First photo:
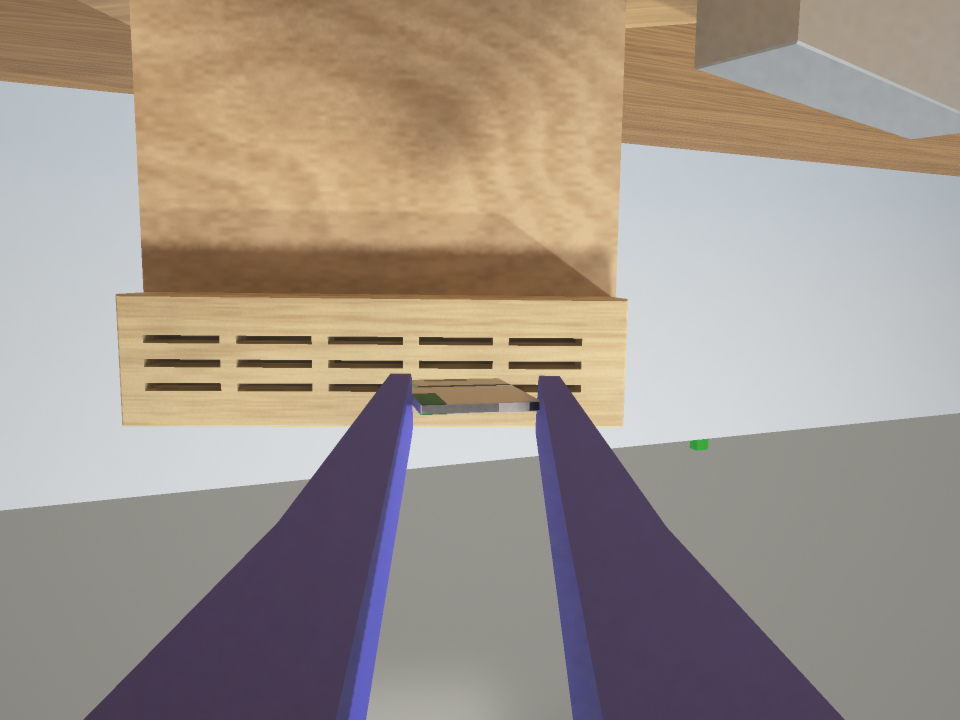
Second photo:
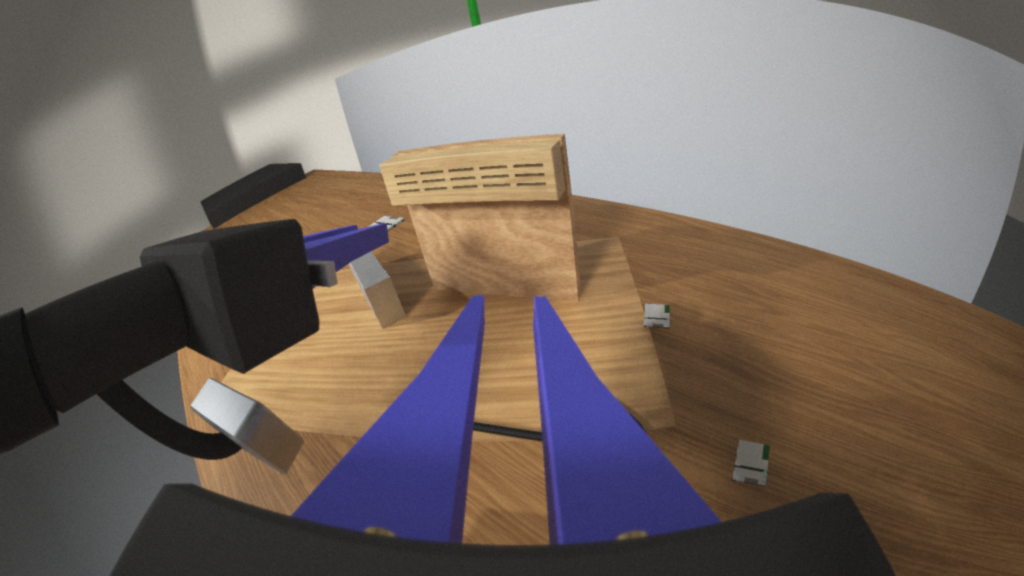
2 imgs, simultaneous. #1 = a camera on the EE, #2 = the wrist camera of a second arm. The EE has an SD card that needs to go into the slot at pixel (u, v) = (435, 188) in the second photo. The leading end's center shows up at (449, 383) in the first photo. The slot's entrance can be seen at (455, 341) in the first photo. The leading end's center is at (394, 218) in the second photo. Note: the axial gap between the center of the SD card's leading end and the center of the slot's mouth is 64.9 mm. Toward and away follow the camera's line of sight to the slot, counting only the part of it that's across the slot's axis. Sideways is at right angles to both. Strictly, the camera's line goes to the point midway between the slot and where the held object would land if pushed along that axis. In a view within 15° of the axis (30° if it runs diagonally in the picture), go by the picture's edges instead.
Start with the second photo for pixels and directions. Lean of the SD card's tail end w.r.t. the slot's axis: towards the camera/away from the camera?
away
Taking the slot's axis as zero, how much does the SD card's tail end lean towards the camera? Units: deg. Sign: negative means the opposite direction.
-10
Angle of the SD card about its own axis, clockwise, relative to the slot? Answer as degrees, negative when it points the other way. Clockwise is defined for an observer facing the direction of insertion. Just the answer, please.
0
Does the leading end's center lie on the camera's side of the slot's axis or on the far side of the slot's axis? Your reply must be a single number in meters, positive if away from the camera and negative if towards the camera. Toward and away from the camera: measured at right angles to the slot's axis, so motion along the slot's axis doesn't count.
-0.0035
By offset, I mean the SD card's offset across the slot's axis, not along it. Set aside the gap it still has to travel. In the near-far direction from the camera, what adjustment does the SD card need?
Move it farther from the camera.
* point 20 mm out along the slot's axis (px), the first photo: (456, 347)
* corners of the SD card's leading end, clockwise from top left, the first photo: (399, 380), (498, 378), (498, 386), (399, 388)
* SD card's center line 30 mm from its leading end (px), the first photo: (479, 406)
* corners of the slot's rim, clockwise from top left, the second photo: (424, 188), (447, 186), (447, 189), (424, 191)
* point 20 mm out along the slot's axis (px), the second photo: (424, 198)
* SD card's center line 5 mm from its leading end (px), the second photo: (389, 221)
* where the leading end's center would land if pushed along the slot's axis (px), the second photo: (436, 184)
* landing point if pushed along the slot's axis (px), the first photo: (449, 352)
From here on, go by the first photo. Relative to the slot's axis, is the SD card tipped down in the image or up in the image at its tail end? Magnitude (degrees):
0°
